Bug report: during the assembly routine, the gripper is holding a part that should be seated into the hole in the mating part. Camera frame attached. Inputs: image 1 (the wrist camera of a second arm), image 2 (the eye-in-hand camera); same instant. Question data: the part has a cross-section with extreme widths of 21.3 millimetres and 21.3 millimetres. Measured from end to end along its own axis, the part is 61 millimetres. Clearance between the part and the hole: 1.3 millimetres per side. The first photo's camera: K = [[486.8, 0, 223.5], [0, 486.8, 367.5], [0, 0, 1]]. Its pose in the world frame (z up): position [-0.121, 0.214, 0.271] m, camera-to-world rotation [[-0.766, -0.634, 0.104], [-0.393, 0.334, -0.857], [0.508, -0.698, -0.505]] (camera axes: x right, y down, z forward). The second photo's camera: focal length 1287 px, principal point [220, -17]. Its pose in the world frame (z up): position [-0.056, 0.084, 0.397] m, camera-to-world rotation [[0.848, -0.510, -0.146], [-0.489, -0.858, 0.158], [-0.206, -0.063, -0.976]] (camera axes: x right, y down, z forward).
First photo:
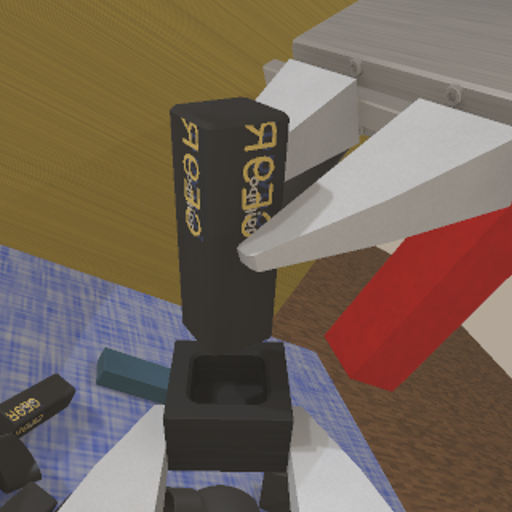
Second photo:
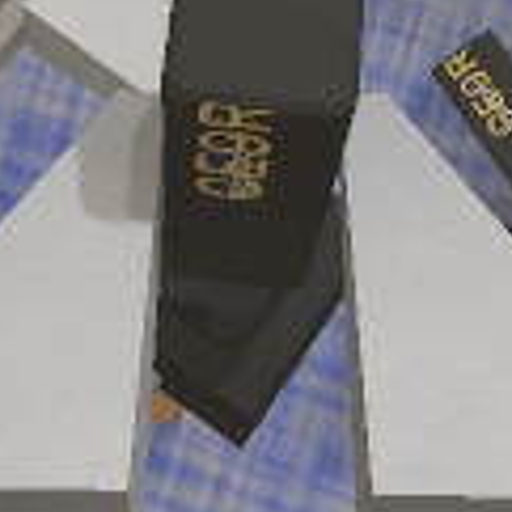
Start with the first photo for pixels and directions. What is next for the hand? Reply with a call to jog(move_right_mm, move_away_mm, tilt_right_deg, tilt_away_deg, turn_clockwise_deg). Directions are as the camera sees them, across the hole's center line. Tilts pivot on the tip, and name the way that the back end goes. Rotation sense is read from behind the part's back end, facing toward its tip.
jog(0.9, -2.9, 0, 0, 29)
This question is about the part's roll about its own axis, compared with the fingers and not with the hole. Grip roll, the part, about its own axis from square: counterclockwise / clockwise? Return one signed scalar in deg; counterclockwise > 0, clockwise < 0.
-5
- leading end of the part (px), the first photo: [226, 330]
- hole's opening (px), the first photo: [228, 375]
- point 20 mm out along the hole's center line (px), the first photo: [229, 324]
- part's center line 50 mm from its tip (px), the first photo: [227, 159]
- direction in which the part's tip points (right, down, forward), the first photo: [0.00, 0.77, 0.64]
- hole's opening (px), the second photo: [218, 246]
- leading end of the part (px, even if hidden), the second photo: [241, 217]
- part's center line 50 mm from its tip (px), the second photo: [261, 63]
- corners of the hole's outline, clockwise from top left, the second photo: [201, 150], [321, 231], [237, 351], [113, 263]
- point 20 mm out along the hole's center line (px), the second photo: [222, 200]
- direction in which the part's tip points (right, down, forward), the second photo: [-0.03, 0.52, 0.86]
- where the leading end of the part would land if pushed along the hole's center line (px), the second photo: [236, 252]
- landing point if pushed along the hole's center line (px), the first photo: [226, 369]
